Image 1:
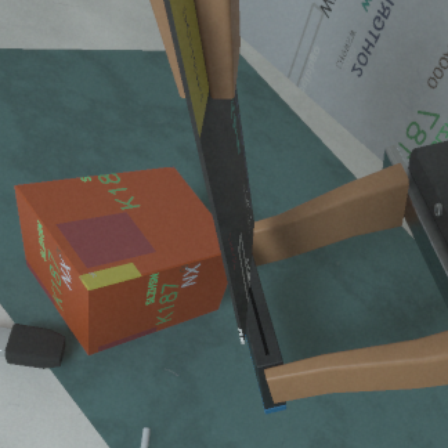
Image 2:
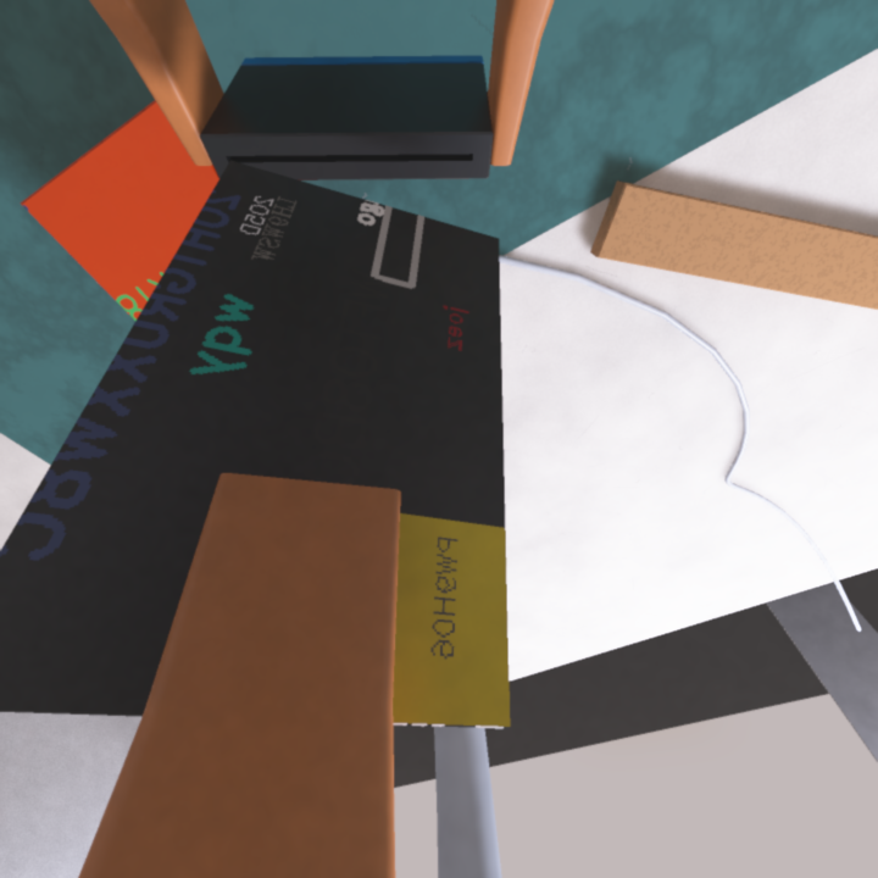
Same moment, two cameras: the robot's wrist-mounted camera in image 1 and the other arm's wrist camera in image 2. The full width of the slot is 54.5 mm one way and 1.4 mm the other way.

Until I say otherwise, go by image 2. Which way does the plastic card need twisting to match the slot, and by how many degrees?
Counterclockwise, 15°
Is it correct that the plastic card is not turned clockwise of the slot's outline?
No
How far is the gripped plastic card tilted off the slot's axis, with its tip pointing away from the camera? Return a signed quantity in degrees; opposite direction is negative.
-1
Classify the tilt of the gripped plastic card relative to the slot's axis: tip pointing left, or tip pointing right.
right
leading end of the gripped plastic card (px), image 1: (248,278)
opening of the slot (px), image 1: (251,294)
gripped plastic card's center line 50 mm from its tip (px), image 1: (223,127)
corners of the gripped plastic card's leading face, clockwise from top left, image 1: (251,225), (254,225), (244,340), (241,340)
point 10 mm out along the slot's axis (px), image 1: (248,276)
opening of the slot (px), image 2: (349,158)
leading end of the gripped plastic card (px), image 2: (373,203)
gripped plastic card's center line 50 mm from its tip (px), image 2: (324,410)
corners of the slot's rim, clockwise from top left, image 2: (230,155), (468,153), (468,160), (232,162)
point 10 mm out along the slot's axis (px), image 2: (344,183)
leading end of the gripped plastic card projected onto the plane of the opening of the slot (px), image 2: (379,161)
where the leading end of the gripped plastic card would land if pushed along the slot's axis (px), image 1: (253,308)
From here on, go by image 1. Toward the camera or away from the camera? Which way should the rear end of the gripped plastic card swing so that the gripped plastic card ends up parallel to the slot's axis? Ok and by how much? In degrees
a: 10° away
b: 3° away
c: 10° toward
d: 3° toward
d
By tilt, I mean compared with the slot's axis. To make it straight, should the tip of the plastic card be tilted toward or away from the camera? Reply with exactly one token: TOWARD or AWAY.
AWAY
